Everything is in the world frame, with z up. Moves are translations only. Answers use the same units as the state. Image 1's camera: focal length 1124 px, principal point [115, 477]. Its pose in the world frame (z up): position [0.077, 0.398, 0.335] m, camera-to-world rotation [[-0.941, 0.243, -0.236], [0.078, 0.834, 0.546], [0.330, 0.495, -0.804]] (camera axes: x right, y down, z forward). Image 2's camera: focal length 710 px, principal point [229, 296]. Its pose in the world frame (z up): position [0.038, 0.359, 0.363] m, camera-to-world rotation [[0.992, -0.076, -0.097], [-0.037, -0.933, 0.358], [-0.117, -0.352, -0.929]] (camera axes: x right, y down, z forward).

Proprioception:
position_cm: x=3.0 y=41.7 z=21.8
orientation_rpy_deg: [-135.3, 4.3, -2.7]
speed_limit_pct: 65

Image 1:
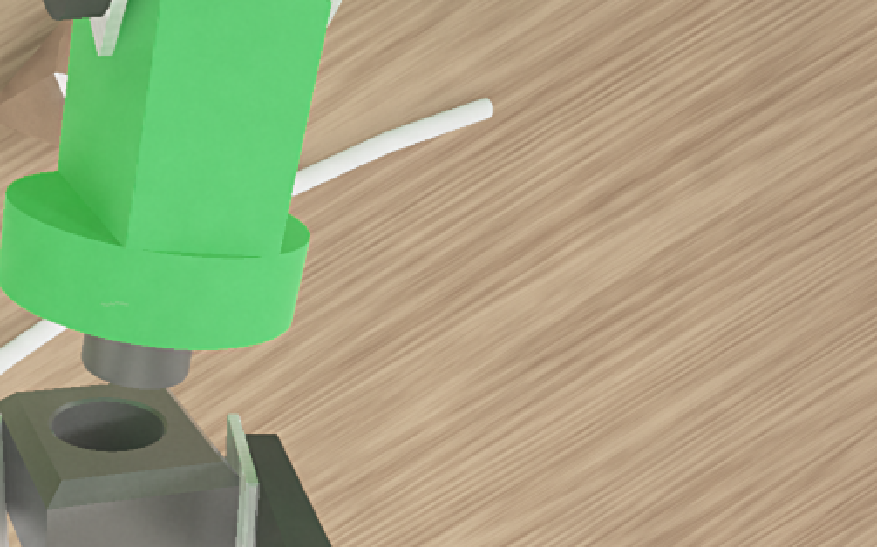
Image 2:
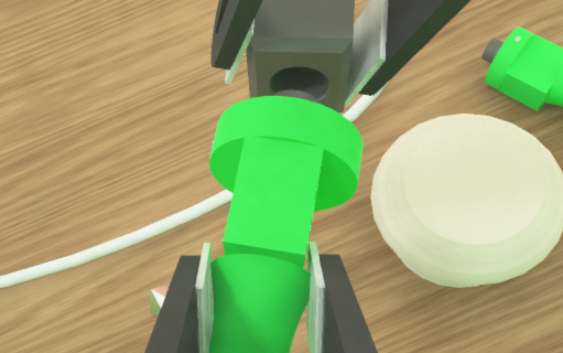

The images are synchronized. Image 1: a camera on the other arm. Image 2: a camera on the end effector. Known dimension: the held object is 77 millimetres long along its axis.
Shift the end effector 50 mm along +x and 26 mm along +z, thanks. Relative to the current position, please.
x=5.0 y=0.0 z=2.6

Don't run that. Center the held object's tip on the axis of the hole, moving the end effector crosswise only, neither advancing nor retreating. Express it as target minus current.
x=0.0 y=0.0 z=-0.8
